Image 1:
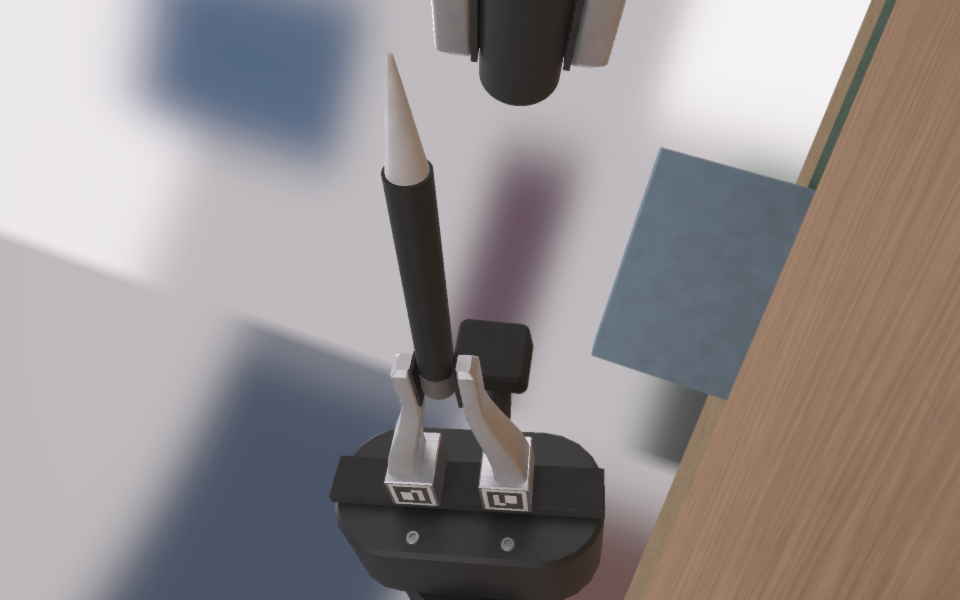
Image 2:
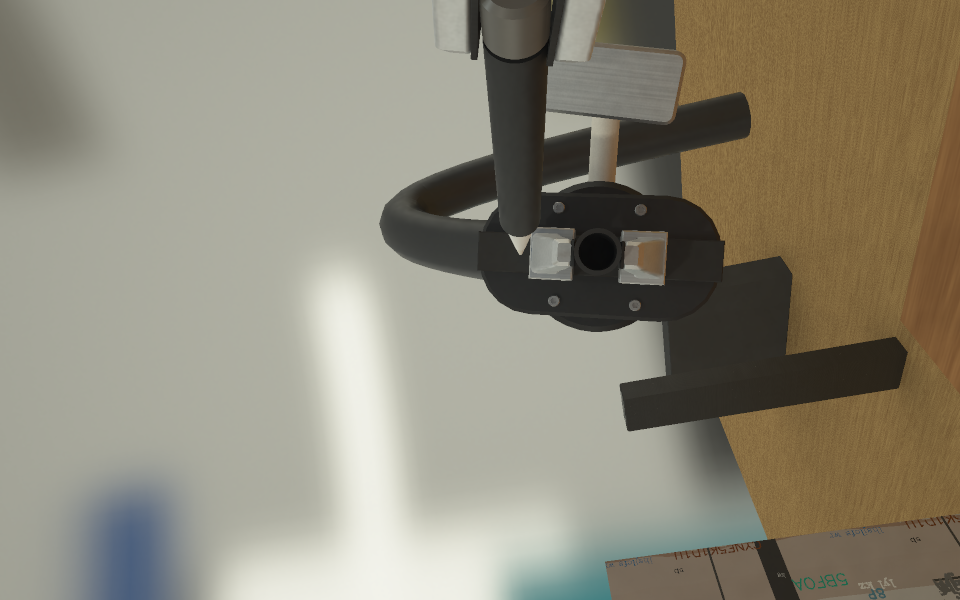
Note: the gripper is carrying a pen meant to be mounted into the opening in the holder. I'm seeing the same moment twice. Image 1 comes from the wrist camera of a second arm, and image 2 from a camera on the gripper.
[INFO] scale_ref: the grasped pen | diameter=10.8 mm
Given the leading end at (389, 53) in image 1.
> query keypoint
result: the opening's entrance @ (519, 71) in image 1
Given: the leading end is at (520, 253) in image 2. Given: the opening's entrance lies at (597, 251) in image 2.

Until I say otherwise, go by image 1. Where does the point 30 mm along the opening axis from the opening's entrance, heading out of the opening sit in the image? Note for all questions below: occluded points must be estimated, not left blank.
(510, 163)
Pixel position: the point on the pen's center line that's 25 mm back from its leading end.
(406, 168)
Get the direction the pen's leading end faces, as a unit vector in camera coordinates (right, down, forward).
[-0.03, -0.64, -0.77]
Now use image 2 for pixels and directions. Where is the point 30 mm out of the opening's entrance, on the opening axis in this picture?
(598, 249)
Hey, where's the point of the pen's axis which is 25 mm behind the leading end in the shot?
(519, 219)
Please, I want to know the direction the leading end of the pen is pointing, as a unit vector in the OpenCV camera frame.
[0.07, 0.29, 0.95]
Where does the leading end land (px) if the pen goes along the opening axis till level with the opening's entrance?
(520, 253)
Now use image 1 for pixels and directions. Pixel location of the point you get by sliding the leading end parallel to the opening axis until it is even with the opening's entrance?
(389, 52)
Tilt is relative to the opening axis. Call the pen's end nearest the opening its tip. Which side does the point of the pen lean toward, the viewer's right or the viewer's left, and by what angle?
The viewer's left, 2°
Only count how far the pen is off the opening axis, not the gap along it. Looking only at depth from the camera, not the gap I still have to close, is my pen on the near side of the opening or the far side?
It's on the far side.
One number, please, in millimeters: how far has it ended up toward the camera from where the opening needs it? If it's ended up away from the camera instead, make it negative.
-4.9 mm
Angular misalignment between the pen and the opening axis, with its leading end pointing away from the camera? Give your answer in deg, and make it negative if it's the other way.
21
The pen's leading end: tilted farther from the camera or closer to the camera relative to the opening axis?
farther
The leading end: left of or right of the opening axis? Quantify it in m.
0.0224 m left
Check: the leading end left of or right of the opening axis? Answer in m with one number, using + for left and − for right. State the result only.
0.0224
